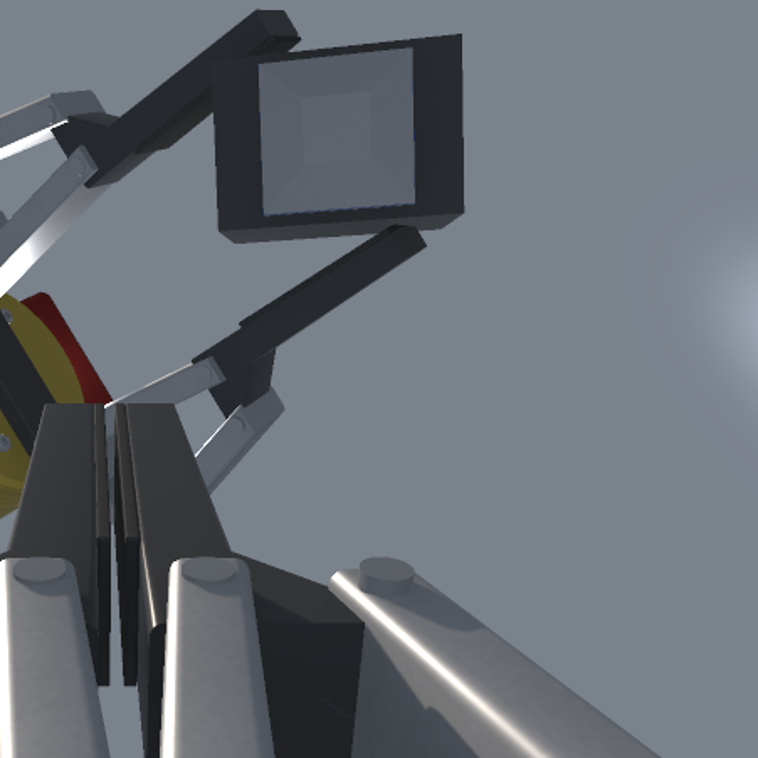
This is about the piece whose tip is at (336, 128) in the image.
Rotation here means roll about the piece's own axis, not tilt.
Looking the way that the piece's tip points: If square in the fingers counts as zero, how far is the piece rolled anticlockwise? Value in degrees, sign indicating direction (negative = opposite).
29
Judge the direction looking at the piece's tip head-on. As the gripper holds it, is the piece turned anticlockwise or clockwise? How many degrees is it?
clockwise, 29°
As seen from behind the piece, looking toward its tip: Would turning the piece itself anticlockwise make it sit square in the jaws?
no
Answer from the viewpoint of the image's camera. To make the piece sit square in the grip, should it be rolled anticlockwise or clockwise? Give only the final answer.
anticlockwise
